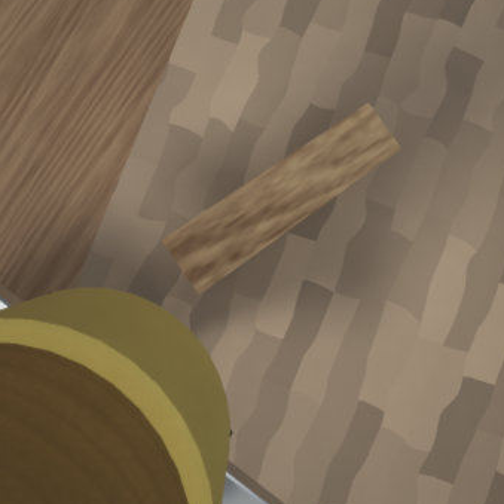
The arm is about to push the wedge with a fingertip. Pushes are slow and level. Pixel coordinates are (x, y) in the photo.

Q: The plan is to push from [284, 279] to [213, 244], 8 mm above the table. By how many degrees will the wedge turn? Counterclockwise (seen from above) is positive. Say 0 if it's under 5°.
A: -24
